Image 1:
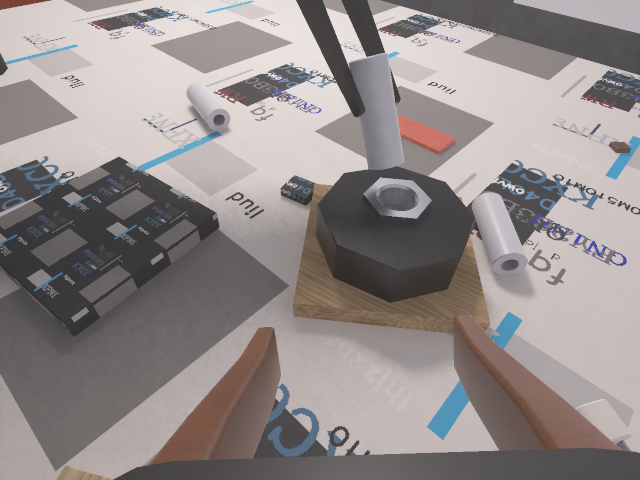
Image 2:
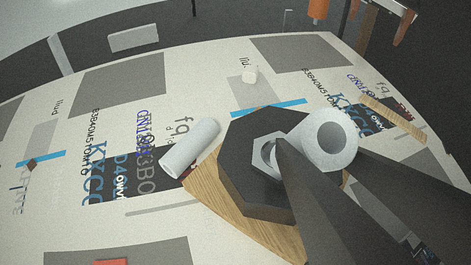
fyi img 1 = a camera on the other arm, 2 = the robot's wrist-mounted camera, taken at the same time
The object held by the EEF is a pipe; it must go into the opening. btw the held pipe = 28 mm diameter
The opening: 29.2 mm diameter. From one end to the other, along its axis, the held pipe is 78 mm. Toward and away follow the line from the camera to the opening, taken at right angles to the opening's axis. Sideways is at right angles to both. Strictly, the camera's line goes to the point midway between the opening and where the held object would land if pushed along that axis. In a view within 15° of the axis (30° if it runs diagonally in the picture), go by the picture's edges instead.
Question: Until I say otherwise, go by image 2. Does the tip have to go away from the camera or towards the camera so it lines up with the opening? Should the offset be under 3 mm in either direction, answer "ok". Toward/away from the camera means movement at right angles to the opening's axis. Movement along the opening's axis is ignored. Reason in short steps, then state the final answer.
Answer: Image 2: tip at (288, 157), opening at (279, 153)
Image 1: tip at (386, 164), opening at (397, 197)
Let g be the gap along the axis, d the offset away from image 2's camera, and s the offset to the right in image 2
s ≈ 7.7 mm
In image 2 it looks -1.2 mm out along the axis: 0.6 g + 0.8 d - 0.03 s = -1.2
In image 1 it looks 22.6 mm out along the axis: 0.79 g - 0.56 d - 0.27 s = 22.6
Solving: g = 19.8 mm, d = -16.1 mm
Final answer: Away

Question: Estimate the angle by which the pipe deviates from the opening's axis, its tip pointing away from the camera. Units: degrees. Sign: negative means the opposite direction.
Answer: 26

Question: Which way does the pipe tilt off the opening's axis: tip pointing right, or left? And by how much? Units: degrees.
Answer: Left, 11°
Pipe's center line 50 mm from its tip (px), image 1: (374, 97)
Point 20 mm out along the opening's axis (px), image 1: (402, 176)
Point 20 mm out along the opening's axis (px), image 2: (283, 139)
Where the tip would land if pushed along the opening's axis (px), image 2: (283, 171)
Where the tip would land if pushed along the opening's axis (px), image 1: (382, 185)

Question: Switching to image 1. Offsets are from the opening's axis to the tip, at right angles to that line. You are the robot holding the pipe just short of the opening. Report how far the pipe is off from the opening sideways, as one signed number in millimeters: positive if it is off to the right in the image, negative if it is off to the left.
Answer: -13.7 mm
